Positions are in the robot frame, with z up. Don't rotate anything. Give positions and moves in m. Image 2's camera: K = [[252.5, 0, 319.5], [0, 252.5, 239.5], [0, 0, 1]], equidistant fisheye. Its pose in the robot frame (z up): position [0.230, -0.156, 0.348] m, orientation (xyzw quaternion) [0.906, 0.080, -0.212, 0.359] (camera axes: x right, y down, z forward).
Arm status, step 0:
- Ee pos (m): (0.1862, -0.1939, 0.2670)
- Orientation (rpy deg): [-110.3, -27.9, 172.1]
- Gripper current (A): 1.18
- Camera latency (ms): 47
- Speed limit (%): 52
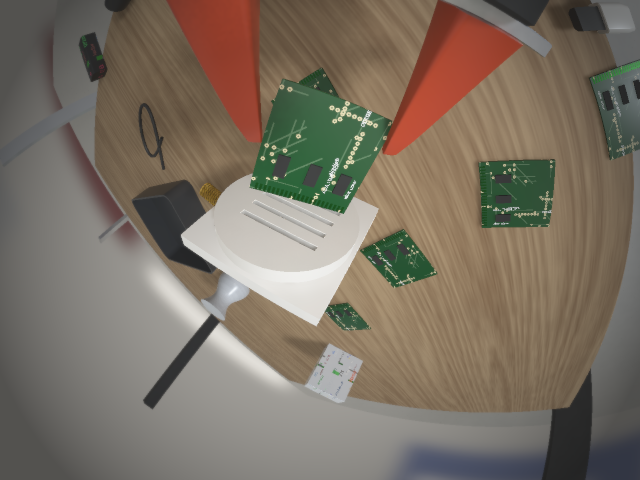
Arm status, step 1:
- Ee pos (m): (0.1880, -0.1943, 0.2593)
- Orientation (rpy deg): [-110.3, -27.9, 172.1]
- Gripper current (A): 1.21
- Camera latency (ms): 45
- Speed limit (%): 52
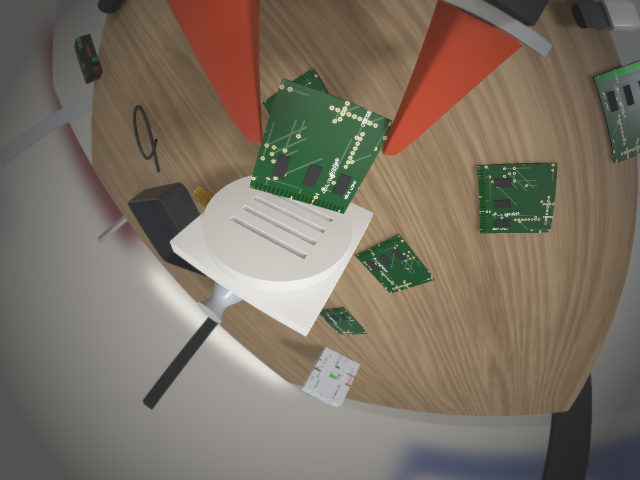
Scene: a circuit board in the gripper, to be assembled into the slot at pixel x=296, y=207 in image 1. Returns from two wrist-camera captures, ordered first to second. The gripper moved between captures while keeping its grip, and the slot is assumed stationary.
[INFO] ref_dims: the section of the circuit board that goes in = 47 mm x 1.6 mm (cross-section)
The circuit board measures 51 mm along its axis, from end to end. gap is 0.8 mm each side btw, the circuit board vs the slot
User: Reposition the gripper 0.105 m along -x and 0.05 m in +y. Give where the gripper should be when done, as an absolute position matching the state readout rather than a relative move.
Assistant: (0.0830, -0.1443, 0.2593)
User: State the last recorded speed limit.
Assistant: 52%
